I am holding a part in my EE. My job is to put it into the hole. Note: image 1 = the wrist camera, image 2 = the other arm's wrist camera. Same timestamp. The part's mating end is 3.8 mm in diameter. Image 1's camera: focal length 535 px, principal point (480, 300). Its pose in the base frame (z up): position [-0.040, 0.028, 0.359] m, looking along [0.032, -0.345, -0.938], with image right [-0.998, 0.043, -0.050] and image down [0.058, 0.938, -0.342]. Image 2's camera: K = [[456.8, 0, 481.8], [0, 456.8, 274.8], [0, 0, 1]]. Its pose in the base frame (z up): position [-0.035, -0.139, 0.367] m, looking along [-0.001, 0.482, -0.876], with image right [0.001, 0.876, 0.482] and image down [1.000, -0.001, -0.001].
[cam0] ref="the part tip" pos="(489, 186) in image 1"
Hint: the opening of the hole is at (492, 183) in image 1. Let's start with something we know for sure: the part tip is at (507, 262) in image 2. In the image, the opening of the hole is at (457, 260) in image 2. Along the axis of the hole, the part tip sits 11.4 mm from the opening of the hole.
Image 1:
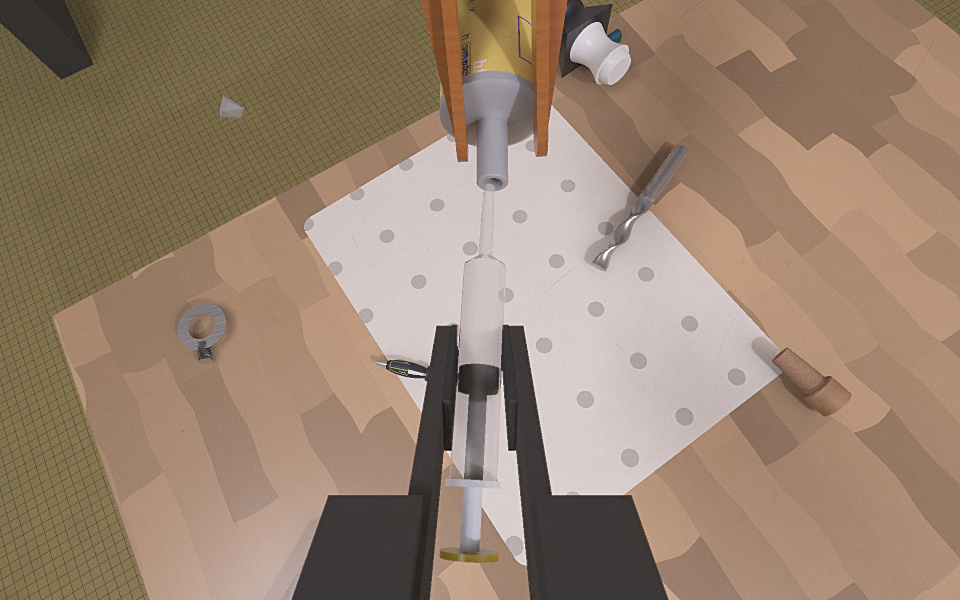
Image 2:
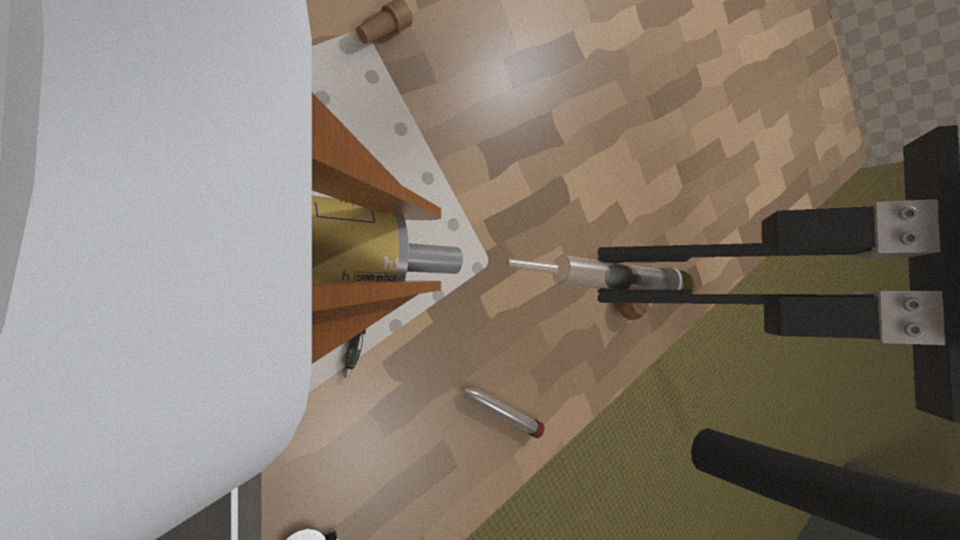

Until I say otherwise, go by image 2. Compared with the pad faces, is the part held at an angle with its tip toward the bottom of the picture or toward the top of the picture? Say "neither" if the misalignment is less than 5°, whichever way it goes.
neither
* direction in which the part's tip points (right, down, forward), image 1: [0.05, -0.94, 0.33]
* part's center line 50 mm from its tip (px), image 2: (610, 276)
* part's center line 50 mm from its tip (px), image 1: (479, 360)
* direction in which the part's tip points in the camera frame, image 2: [-0.87, -0.10, -0.49]
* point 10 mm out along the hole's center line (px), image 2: (480, 262)
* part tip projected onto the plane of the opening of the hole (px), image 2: (479, 260)
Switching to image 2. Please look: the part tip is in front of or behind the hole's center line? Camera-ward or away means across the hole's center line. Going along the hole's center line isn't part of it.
in front
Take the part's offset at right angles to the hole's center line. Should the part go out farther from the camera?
Yes
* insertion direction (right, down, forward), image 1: [0.00, -0.94, 0.33]
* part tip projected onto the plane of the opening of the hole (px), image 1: (488, 152)
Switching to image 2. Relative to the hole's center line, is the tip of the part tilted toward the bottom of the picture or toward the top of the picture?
up
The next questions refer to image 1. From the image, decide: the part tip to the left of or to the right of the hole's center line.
left
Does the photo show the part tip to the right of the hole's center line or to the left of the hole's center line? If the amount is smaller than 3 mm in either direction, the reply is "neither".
neither
